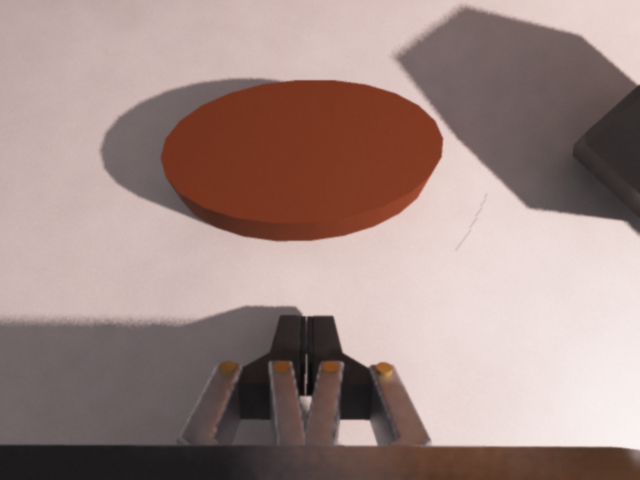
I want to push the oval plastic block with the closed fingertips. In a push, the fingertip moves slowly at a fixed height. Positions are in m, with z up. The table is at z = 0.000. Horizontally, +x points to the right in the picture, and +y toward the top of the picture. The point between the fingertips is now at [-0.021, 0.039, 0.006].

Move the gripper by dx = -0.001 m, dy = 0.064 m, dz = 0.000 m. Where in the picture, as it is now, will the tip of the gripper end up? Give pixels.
[304, 162]

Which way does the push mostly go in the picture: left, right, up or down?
up

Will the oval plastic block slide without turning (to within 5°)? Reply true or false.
true

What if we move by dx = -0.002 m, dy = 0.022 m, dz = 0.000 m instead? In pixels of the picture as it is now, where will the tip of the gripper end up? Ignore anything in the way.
[301, 270]

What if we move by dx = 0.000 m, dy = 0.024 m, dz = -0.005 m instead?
[307, 265]
